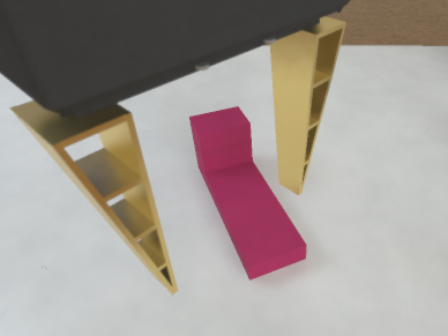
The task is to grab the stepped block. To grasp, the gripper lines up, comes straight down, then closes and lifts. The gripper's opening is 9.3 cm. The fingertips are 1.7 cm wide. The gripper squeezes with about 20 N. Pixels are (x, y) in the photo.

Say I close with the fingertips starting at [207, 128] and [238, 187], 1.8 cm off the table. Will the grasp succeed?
Yes.
